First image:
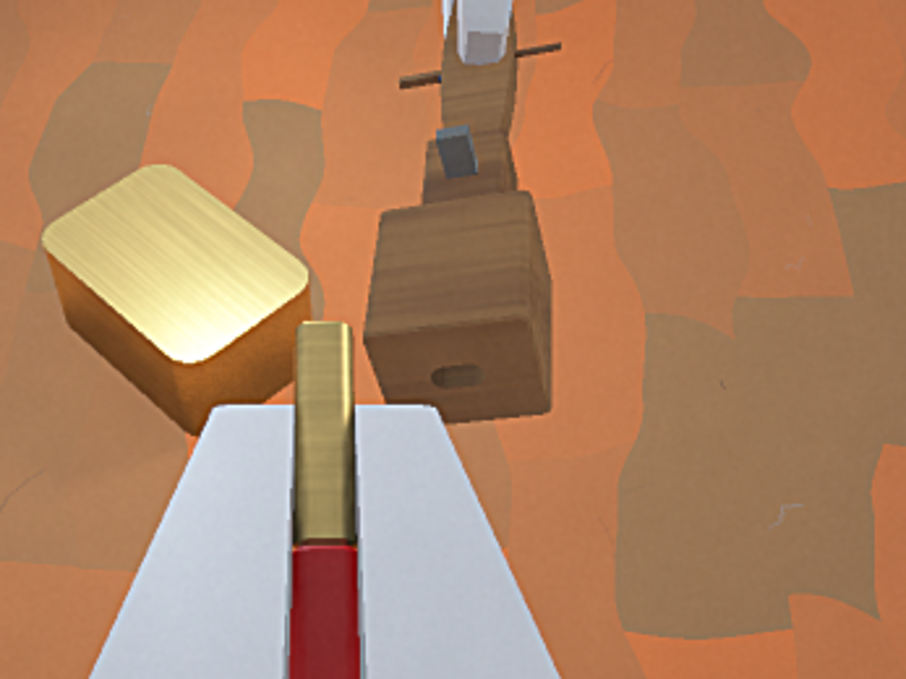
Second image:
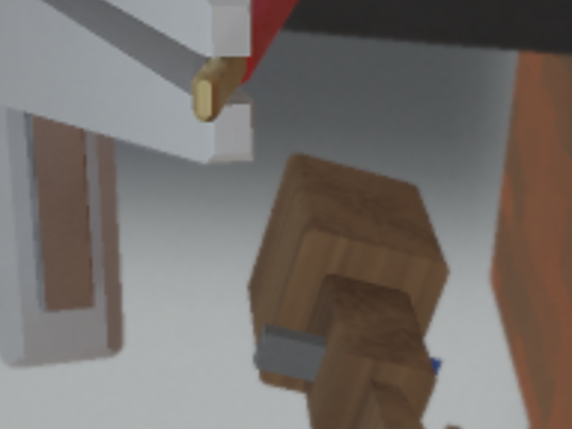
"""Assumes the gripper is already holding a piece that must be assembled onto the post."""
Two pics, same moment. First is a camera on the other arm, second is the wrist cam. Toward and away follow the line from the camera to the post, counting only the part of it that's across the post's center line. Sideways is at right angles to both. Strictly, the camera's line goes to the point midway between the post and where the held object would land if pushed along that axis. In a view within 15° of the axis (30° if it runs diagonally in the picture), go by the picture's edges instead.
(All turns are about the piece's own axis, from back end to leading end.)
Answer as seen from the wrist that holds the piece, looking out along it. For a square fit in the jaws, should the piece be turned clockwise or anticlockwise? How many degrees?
17.7 deg anticlockwise
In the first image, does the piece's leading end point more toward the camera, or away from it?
Toward
